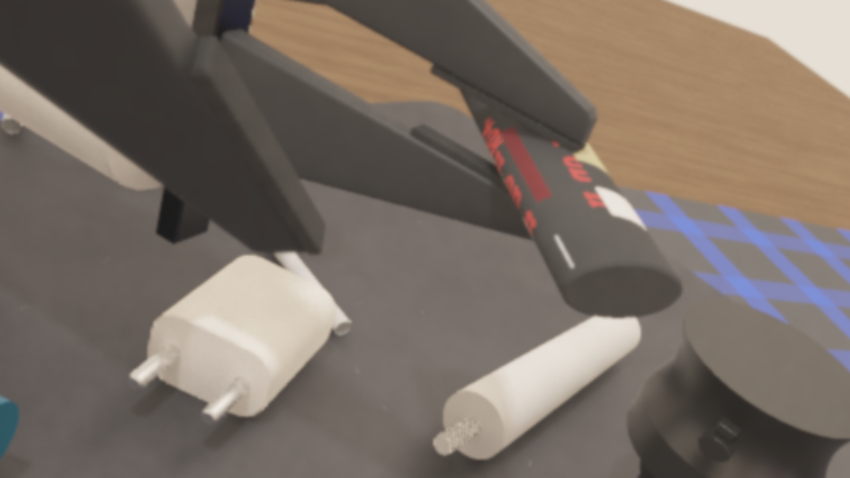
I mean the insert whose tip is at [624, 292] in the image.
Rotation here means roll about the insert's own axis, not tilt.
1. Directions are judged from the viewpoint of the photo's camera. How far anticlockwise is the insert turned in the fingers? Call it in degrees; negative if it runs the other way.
8
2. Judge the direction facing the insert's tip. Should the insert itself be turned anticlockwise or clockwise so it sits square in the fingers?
clockwise
